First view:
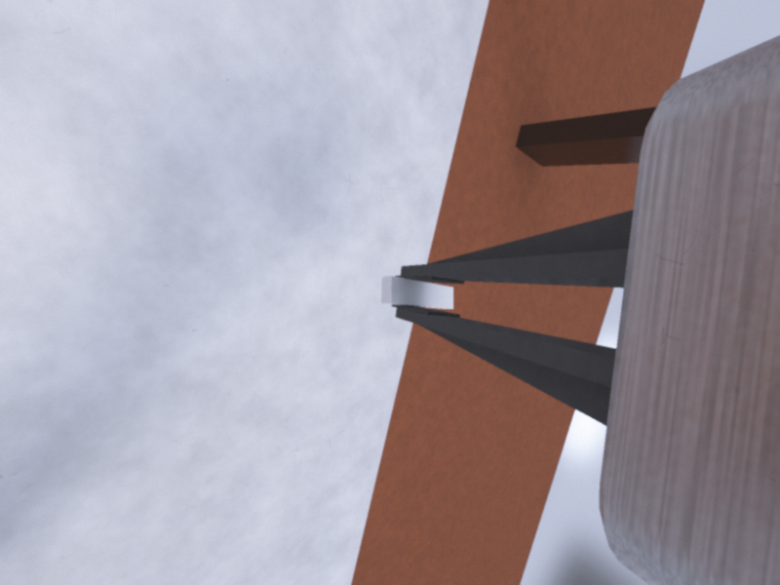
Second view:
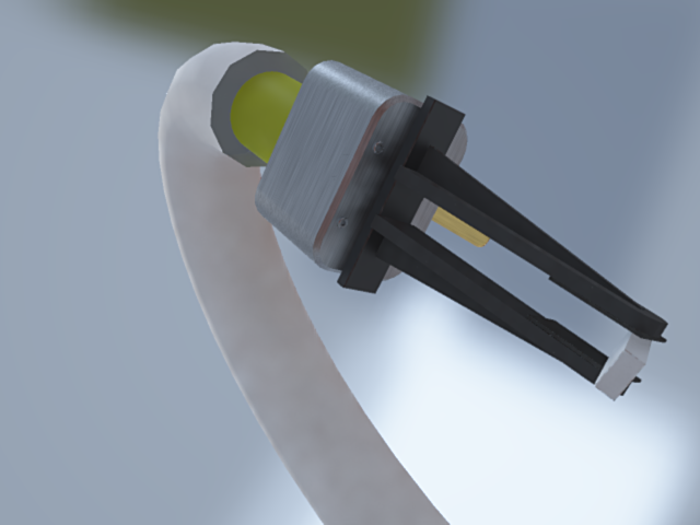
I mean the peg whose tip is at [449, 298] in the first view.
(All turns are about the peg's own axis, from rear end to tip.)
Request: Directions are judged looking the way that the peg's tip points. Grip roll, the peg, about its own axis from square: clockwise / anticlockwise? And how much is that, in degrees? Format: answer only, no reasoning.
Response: 7 degrees anticlockwise
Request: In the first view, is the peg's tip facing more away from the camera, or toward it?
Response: away
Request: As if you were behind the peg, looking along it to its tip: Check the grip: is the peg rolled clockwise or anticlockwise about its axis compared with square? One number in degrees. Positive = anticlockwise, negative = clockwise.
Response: +7
